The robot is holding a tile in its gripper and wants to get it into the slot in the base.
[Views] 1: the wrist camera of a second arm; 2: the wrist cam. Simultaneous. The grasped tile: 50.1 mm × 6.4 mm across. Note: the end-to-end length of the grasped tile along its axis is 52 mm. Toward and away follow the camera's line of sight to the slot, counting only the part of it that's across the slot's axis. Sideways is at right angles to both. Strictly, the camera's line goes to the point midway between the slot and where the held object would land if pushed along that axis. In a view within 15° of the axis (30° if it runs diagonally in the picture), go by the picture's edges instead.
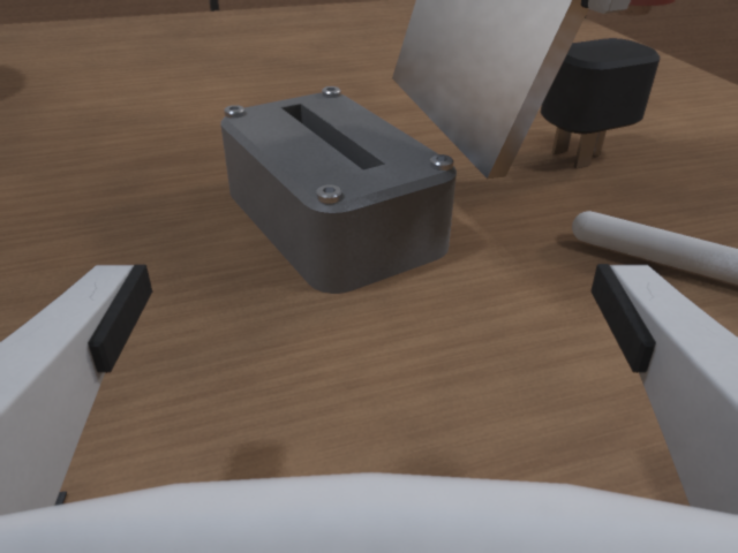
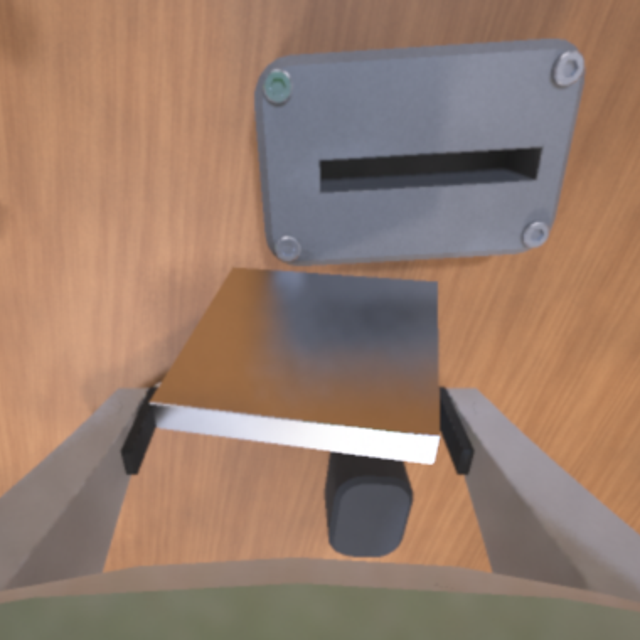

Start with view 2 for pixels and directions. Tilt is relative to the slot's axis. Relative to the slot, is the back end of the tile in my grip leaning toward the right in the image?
No

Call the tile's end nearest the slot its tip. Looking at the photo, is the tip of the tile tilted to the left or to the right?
To the right.

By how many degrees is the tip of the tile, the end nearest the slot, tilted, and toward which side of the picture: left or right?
16° to the right

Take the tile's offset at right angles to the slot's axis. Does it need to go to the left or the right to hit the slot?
right

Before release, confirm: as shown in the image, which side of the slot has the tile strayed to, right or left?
Left

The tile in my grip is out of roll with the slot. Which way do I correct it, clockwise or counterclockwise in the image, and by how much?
Counterclockwise, by 2°.

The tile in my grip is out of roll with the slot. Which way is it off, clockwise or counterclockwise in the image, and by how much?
Clockwise, by 2°.

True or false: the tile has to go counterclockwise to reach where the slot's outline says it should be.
True.

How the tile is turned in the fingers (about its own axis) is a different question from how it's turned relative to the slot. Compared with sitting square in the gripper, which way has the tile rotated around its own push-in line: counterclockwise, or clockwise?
It has rotated counterclockwise, by 2 degrees.

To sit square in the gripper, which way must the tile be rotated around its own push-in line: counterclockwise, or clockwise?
It must be rotated clockwise, by 2 degrees.

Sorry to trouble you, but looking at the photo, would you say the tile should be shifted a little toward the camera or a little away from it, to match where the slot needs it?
toward
